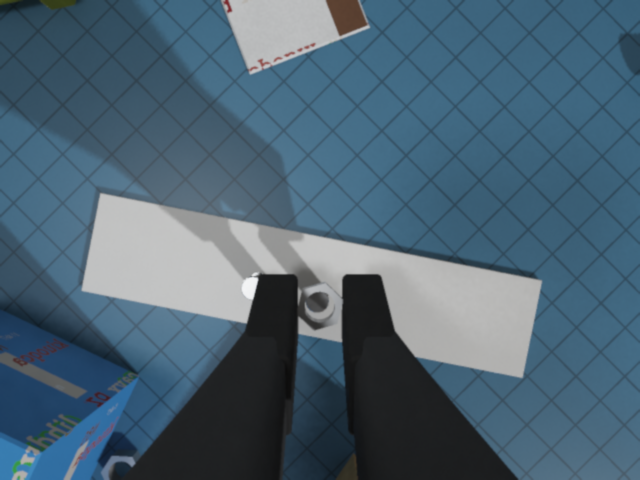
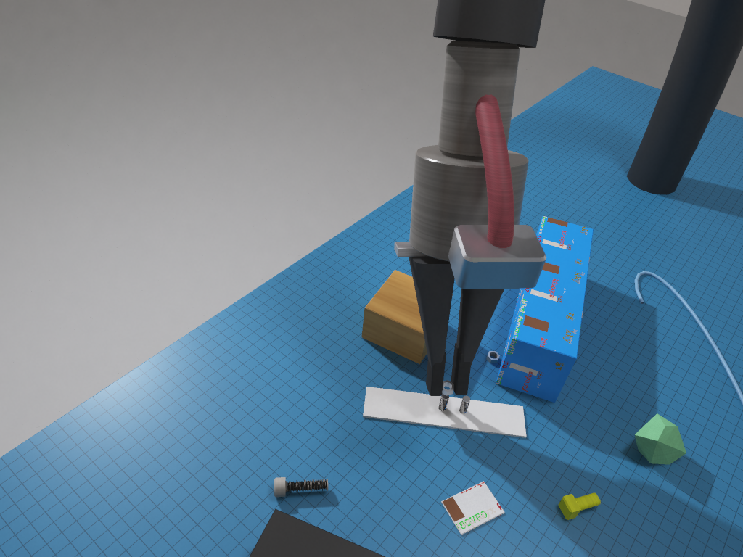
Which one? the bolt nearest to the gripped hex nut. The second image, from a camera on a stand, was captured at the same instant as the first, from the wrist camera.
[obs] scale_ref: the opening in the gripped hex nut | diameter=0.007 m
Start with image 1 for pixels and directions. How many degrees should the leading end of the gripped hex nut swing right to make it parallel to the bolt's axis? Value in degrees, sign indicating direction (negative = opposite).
0
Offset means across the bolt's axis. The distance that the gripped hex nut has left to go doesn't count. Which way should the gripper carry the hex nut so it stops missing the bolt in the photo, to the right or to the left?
It should carry it to the left.
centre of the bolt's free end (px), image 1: (317, 301)
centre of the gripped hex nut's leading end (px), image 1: (319, 304)
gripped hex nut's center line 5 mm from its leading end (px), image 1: (319, 307)
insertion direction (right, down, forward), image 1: [0.00, -0.01, 1.00]
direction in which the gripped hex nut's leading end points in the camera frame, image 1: [0.00, -0.01, 1.00]
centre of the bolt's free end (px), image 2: (445, 396)
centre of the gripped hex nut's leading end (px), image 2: (446, 390)
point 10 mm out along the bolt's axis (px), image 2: (447, 388)
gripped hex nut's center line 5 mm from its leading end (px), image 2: (447, 386)
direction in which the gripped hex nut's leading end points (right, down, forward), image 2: [-0.08, 0.73, 0.68]
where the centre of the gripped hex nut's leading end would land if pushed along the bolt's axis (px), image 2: (444, 396)
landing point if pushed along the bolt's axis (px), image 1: (319, 300)
